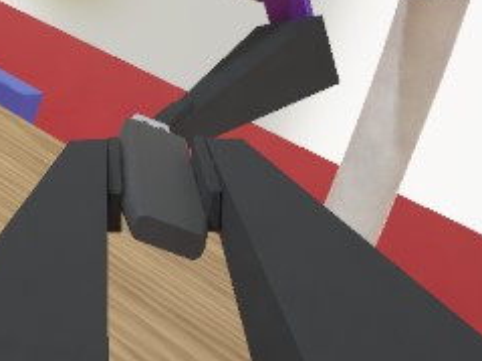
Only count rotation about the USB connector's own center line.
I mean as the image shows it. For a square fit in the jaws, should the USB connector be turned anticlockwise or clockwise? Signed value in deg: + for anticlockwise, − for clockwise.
+23
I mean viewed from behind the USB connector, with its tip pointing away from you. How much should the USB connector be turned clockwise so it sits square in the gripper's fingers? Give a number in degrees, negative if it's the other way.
-23
